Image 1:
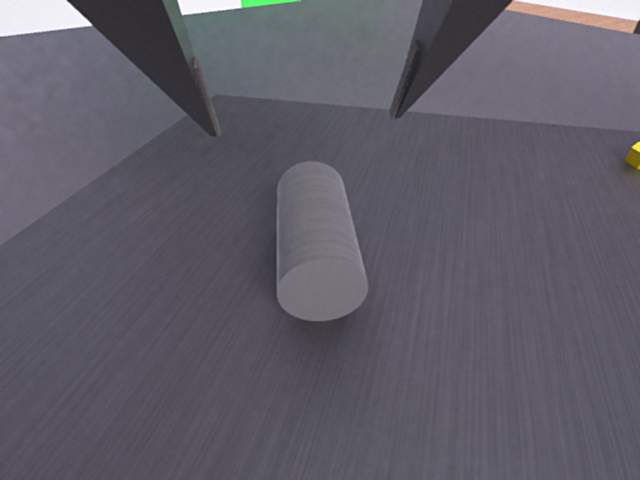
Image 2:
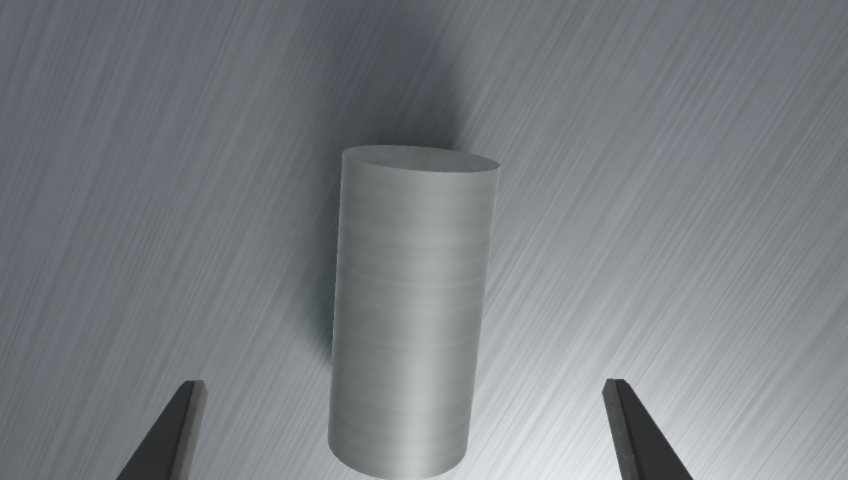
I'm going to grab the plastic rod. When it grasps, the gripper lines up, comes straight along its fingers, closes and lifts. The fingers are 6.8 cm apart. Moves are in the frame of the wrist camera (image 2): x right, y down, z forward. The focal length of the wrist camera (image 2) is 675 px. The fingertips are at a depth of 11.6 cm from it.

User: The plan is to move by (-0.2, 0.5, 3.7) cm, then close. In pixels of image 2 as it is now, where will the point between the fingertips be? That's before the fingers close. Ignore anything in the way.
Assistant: (404, 373)

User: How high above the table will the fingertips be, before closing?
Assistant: 3.6 cm

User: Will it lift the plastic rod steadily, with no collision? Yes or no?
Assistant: No

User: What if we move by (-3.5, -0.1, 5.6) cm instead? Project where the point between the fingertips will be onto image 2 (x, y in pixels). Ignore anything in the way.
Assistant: (274, 332)

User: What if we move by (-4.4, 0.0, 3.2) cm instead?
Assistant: (207, 353)

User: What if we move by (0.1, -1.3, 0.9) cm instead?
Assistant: (414, 303)
